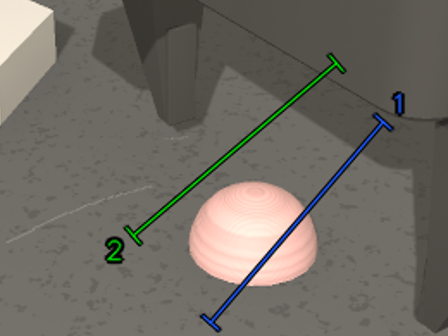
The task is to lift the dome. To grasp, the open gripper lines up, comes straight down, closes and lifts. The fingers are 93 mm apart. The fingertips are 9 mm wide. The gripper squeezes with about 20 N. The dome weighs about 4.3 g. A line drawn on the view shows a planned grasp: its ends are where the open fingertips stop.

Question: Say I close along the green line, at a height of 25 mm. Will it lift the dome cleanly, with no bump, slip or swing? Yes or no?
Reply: No
